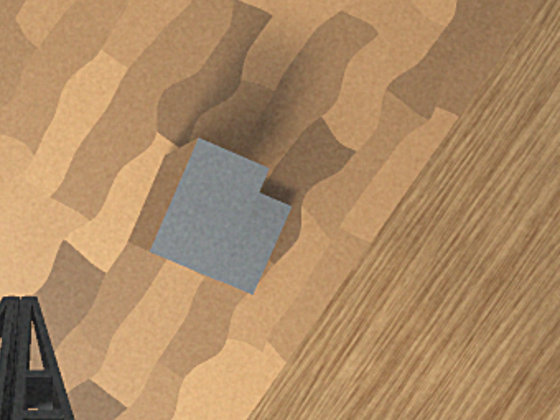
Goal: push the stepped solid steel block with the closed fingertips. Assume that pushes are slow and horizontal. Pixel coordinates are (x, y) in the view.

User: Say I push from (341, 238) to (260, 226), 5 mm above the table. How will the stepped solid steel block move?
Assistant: It slides along with almost no turn.
